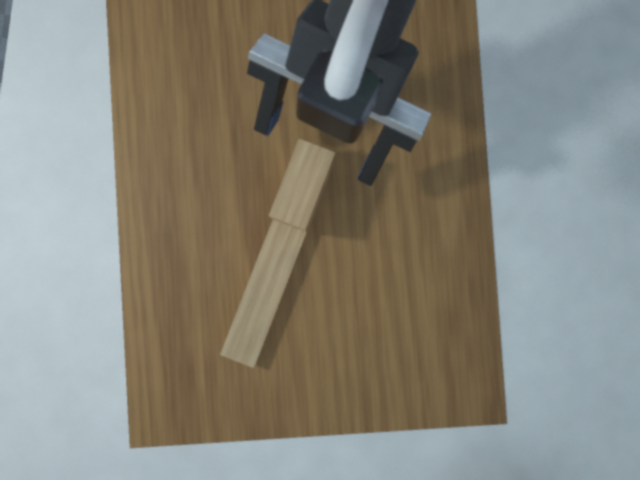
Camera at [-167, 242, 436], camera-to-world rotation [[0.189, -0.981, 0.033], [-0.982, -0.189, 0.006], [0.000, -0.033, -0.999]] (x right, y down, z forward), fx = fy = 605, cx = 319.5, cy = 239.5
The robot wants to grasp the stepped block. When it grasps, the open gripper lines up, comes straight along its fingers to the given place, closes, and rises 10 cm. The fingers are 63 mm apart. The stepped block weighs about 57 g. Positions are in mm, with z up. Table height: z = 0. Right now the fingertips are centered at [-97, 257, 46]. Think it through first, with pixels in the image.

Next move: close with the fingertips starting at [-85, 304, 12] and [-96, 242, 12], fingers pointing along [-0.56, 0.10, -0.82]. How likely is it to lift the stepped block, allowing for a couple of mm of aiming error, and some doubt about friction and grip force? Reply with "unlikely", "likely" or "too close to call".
Open fingertips: [255, 130] and [338, 162]
Their height above the table: 12 mm
Way in: clear.
The fingers overlap it by 12 mm from their tips.
Width at the pads: 25 mm
Once gripped, the pads press on it head-on.
Weight: about 57 g
Center of mass: [289, 224]
The pads can hold that.
Answer: likely
